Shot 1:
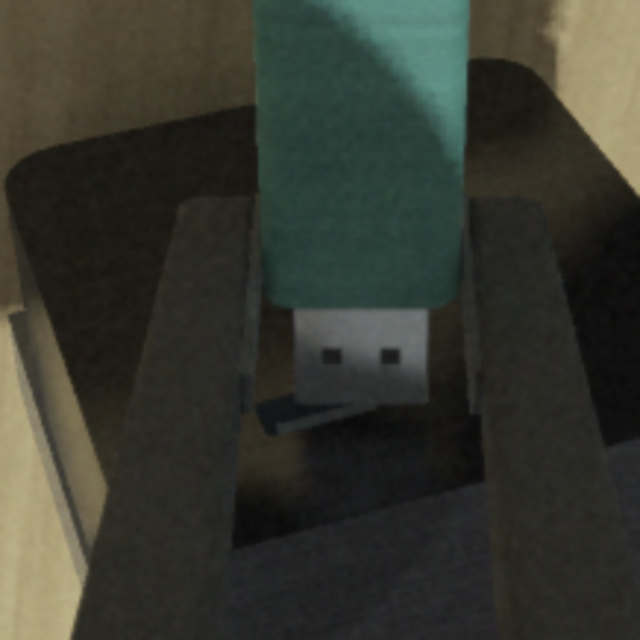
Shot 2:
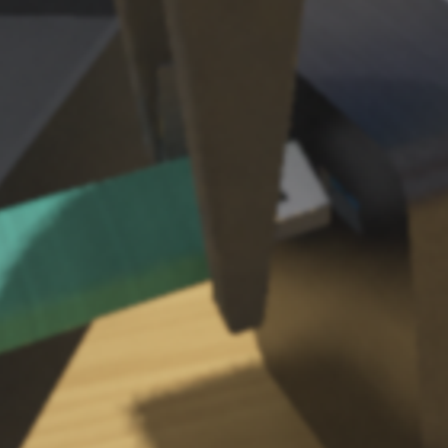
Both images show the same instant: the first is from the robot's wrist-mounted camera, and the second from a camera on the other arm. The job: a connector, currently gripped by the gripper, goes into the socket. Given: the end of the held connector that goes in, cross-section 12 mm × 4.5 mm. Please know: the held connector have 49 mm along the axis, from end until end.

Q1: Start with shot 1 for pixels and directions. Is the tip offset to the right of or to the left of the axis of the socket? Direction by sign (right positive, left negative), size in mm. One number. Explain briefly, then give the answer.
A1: Tip at (361, 390), socket at (323, 404)
Gap along the axis ≈ 2.2 mm
Pushed straight in, it lands at (361, 408)
Its miss has a component of 38.3 px right
Scale that way ≈ 10.74 px/mm
Offset = 38.3 / 10.74 = 3.6 mm
Answer: 3.6

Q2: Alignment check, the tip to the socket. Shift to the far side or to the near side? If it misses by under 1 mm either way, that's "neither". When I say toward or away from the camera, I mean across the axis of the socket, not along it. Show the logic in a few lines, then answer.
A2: Shot 1: tip at (361, 390), socket at (323, 404)
Shot 2: tip at (313, 181), socket at (338, 198)
Let g be the gap along the axis, d the offset away from shot 1's camera, and s the offset to the right in shot 1
s ≈ 3.6 mm
In shot 1 it looks 1.1 mm out along the axis: 0.74 g + 0.67 d - 0.01 s = 1.1
In shot 2 it looks -3.2 mm across the axis (down is positive): 0.64 d - 0.77 s = -3.2
Solving: g = 2.1 mm, d = -0.7 mm
Answer: neither

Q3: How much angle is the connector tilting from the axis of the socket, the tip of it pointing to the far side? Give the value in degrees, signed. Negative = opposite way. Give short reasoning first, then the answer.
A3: If it were straight, the connector would be seen about 48° from end-on
It's seen about 51° from end-on
Its tail end leans 51 - 48 = 3° to the far side, so its tip points to the near side
Answer: -3

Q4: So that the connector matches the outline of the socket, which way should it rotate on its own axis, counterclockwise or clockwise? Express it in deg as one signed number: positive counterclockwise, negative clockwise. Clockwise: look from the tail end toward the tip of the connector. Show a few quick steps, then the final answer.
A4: Across its tip, its midline runs from (296, 390) to (426, 390)
Matched to the socket, that would run from (299, 404) to (421, 376)
So it's rolled about 20° clockwise
Answer: 20
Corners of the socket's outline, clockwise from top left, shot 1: (251, 403), (376, 372), (394, 404), (267, 437)
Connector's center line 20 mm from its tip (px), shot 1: (361, 208)
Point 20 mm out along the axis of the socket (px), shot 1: (315, 232)
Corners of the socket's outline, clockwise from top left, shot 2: (318, 163), (357, 203), (360, 235), (321, 195)
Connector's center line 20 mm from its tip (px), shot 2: (170, 226)
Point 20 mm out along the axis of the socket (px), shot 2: (197, 241)
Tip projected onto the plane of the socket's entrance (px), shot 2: (328, 177)

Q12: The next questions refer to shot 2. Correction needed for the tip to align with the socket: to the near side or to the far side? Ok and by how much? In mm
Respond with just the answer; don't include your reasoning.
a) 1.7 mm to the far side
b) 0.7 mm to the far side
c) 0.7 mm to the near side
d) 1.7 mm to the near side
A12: d

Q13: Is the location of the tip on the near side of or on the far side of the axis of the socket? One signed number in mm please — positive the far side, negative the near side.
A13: 1.7
